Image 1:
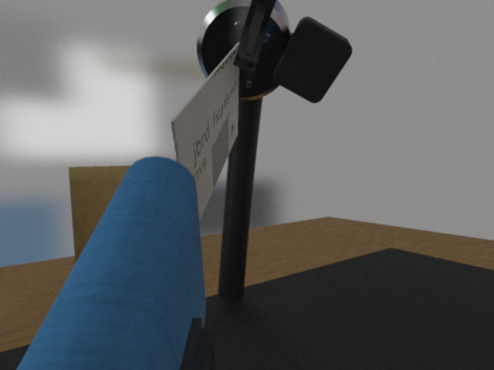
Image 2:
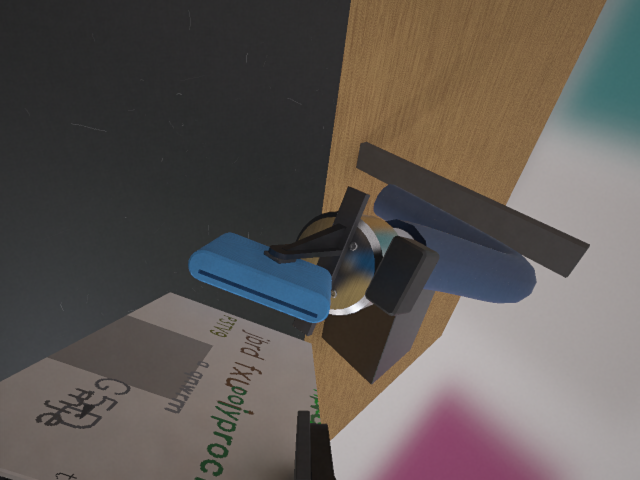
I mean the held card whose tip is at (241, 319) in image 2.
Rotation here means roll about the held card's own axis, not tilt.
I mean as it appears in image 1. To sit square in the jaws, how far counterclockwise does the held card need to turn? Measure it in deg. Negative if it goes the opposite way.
-18
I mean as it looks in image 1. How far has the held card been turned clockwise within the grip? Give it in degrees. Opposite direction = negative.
-18
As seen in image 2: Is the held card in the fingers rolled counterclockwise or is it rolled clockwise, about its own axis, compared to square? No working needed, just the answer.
Clockwise
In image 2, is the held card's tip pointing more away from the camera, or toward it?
Away
